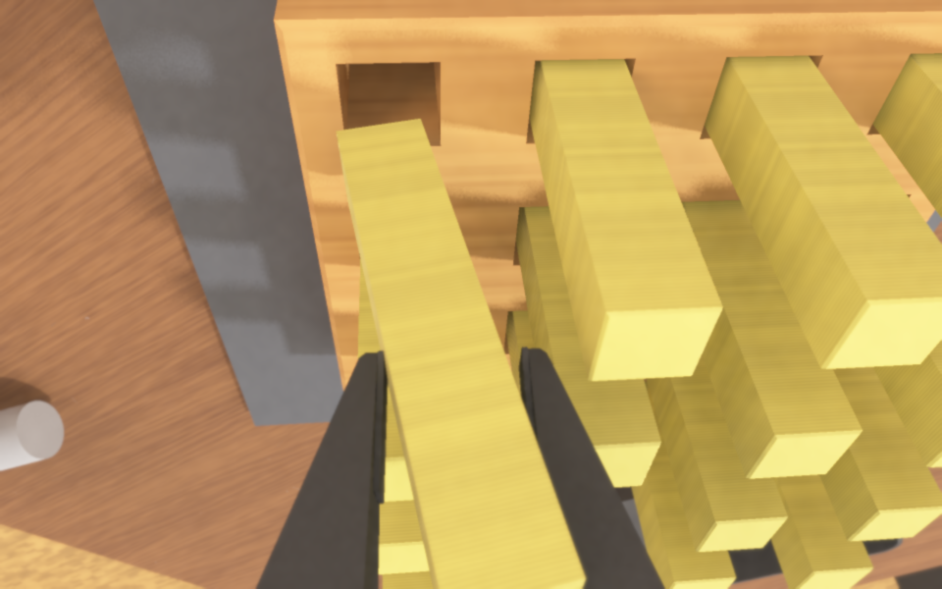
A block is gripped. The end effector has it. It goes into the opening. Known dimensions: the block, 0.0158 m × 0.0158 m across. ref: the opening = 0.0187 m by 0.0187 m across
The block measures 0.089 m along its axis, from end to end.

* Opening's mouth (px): (391, 107)
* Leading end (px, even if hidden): (382, 157)
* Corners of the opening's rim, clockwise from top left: (335, 63), (440, 61), (440, 146), (346, 148)
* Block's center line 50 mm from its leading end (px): (439, 361)
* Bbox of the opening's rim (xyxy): [335, 61, 440, 148]
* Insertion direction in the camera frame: [-0.08, -0.76, 0.65]
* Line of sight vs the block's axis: 38 deg
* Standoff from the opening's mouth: 3.9 mm
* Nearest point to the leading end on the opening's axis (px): (391, 119)
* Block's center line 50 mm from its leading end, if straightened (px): (382, 370)
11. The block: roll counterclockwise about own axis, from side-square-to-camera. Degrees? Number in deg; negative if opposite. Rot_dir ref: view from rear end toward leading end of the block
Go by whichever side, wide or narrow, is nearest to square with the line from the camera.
-8
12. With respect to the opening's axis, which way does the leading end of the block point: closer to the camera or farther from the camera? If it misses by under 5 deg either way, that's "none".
none
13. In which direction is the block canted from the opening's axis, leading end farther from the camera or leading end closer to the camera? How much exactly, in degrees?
Farther, 1 deg
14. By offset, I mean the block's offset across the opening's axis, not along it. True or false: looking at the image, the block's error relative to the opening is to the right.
False
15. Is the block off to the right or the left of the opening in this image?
The left
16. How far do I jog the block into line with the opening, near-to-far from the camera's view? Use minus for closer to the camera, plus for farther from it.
-8.8 mm
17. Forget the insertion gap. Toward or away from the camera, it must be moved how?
Toward the camera
